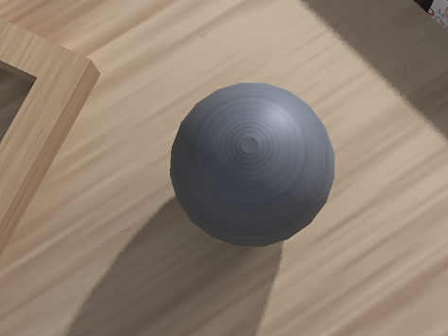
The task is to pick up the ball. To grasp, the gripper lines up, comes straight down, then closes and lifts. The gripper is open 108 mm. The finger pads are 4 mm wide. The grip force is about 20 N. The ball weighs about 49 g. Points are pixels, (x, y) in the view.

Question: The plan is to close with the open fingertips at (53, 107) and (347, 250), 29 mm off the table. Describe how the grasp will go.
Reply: It's held firmly, and lifts cleanly.
